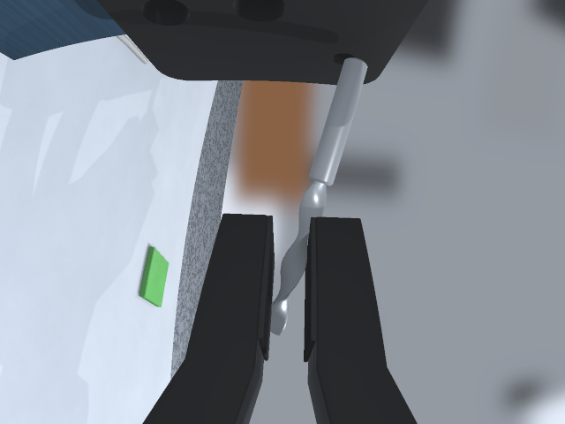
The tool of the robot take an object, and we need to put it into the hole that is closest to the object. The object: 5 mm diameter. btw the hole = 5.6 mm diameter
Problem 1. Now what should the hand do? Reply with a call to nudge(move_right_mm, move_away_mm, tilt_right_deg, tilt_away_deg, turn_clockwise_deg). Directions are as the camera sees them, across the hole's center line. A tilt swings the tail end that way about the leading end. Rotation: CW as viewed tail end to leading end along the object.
nudge(-2.8, 6.2, 15, -3, 0)
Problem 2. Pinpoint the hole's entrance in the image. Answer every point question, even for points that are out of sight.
(343, 59)
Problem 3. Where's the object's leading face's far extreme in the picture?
(356, 65)
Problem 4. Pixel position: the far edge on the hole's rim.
(344, 64)
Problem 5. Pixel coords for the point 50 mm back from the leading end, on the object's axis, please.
(284, 291)
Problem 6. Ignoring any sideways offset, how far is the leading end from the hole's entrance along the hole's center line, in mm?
4.2 mm
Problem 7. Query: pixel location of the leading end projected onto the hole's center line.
(344, 74)
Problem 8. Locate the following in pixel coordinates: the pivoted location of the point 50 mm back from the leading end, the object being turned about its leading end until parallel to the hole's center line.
(347, 308)
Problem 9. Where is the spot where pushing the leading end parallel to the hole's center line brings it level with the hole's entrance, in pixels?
(356, 45)
